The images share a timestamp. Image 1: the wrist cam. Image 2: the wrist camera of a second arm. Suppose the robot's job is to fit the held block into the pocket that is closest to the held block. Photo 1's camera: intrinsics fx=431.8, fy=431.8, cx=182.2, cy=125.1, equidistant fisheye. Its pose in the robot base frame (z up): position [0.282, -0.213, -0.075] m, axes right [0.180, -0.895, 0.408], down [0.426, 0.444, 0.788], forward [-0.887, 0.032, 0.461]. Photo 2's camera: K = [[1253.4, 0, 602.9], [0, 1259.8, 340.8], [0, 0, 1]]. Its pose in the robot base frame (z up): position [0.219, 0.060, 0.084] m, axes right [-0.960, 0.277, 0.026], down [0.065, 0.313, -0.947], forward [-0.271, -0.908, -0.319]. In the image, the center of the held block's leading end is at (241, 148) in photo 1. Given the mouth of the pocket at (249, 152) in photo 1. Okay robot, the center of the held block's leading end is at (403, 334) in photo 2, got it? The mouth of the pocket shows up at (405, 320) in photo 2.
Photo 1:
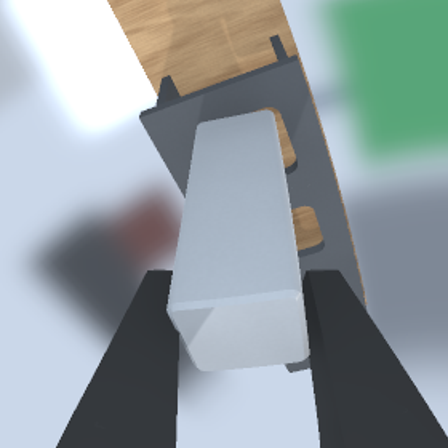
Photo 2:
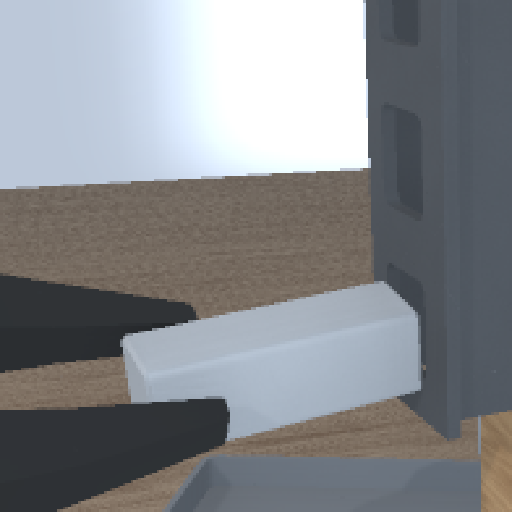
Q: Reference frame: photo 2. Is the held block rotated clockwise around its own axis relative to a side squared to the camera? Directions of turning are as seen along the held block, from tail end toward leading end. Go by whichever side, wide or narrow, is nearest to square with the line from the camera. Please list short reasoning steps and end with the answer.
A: Across its leading end, its midline runs from (402, 297) to (405, 370)
Square to the camera, that would run from (394, 294) to (413, 374)
So it's rolled about 30° clockwise
=> Yes

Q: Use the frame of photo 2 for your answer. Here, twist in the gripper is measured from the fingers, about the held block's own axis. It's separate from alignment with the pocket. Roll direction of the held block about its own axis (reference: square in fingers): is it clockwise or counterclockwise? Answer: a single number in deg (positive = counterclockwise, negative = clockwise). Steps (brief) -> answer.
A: Across its leading end, its midline runs from (402, 297) to (405, 370)
Square in the fingers, that would run from (407, 304) to (400, 363)
So it's rolled about 17° counterclockwise
=> 17

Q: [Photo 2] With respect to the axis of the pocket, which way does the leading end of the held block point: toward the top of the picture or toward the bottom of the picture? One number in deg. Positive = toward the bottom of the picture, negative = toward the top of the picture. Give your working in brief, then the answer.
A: Leading end at (403, 334)
50 mm back along its center line: (189, 385)
If it were straight, that would be at (186, 367)
The difference has a component of 18.8 px toward the bottom of the picture
At about 4.66 px/mm, that's 18.8 / 4.66 = 4.0 mm
Its tail end leans asin(4.0 / 50) = 5° that way, so its leading end points toward the top of the picture
=> -5

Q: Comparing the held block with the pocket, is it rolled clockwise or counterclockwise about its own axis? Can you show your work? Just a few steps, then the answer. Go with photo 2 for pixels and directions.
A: Across its leading end, its midline runs from (402, 297) to (405, 370)
Matched to the pocket, that would run from (399, 296) to (407, 372)
So it's rolled about 8° clockwise
=> Clockwise
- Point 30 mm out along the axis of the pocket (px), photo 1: (258, 229)
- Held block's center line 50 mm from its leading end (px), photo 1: (243, 290)
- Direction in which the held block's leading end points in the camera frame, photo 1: [0.10, -0.47, 0.88]
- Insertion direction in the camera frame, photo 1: [0.05, -0.52, 0.85]
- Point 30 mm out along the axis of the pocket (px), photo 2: (280, 338)
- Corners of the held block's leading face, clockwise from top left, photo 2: (385, 282), (419, 314), (422, 388), (388, 353)
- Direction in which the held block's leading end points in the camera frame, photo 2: [0.85, -0.22, 0.48]
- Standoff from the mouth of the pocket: 1.1 mm
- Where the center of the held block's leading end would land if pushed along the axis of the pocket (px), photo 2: (408, 334)
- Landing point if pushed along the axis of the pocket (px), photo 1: (241, 145)

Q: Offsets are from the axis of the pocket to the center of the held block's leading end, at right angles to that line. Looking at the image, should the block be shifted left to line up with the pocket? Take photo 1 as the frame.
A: No

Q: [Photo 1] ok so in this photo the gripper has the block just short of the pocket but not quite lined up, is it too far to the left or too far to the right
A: too far to the left
